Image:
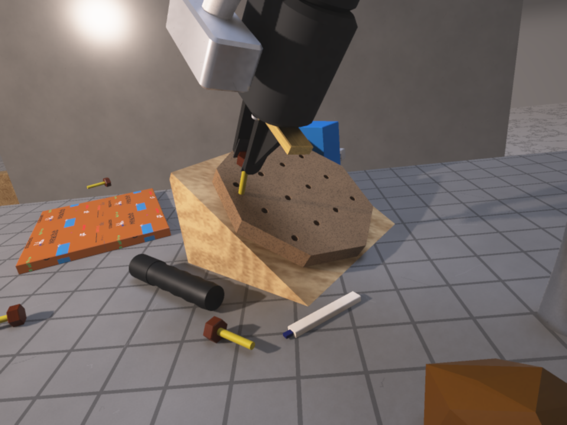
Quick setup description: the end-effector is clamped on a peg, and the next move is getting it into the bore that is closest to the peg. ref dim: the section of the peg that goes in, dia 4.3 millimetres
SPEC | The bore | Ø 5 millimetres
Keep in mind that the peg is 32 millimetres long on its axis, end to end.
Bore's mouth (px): [236, 184]
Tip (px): [241, 192]
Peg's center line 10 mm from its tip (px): [243, 181]
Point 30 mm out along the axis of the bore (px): [248, 152]
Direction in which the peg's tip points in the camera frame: [-0.21, 0.76, 0.62]
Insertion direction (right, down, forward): [-0.35, 0.68, 0.64]
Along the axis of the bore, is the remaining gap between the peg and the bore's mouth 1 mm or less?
Yes
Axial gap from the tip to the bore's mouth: 0.5 mm
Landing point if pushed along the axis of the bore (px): [241, 193]
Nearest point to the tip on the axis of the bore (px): [236, 184]
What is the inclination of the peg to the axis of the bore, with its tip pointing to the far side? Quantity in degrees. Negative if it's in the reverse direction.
-2.8
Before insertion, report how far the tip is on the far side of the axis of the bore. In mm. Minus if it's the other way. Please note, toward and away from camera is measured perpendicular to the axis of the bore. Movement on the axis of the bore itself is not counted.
-7.4
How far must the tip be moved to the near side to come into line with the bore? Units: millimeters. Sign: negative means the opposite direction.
-7.4
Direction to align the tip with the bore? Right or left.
Left
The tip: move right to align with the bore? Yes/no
No
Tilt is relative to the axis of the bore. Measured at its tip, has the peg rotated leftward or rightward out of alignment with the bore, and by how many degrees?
Rightward, 9.2°
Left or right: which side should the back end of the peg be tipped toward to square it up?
Right
